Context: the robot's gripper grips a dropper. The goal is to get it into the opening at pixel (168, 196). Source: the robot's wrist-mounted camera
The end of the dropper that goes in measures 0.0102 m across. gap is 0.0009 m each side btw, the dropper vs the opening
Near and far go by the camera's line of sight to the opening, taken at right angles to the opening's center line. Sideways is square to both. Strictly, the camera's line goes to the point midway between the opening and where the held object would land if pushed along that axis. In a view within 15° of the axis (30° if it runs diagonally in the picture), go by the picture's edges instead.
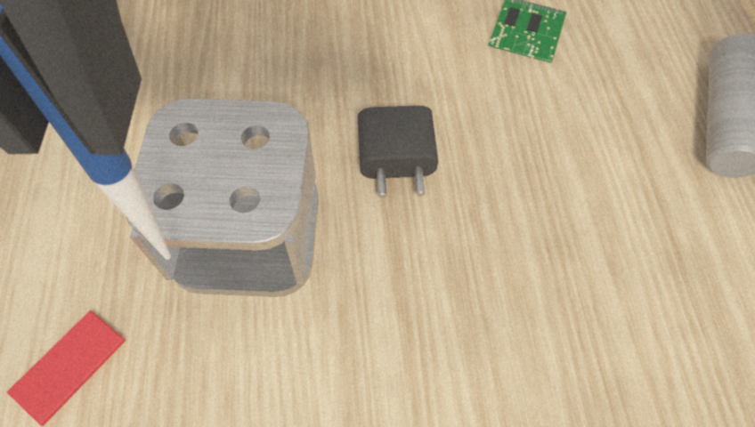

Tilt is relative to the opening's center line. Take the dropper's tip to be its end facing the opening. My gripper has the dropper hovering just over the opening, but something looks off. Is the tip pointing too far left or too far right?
Too far left.

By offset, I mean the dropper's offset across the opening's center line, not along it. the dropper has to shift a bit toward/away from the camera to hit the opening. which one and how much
away, 33.2 mm
